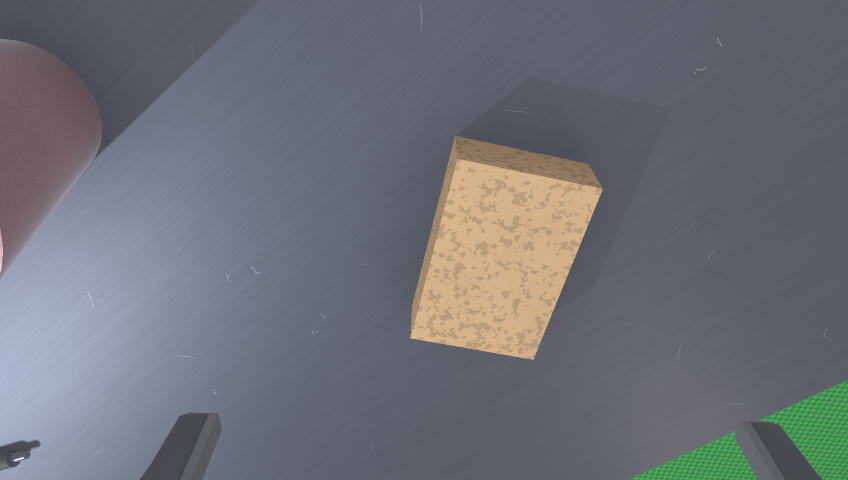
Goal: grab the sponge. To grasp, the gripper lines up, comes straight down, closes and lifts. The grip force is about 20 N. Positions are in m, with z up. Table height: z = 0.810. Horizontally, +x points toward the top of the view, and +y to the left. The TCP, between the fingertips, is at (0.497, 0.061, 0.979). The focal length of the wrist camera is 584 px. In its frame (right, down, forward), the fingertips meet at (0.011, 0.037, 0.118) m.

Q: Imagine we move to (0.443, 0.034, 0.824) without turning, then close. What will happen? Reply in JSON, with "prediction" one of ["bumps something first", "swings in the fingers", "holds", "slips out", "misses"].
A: {"prediction": "holds"}
